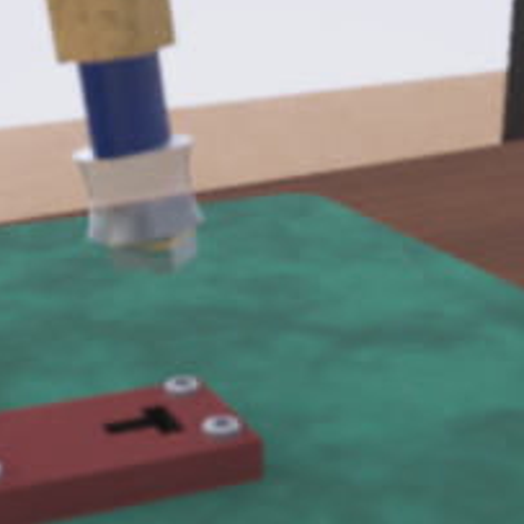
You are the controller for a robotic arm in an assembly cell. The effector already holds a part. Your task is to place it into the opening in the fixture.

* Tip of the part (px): [152, 265]
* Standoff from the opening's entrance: 29 mm
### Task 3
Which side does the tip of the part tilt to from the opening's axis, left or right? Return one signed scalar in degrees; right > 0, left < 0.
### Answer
+5.3
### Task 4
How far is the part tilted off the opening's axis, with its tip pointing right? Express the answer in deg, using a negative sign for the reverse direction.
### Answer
+5.3
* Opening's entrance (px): [140, 423]
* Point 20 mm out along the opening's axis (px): [132, 315]
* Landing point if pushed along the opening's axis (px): [162, 425]
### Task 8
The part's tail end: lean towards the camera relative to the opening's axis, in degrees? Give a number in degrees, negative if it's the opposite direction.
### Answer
-2.5
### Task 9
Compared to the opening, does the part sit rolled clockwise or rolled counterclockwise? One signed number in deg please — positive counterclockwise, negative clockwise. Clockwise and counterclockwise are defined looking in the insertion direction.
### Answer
-37.1
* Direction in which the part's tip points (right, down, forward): [0.12, 0.89, 0.44]
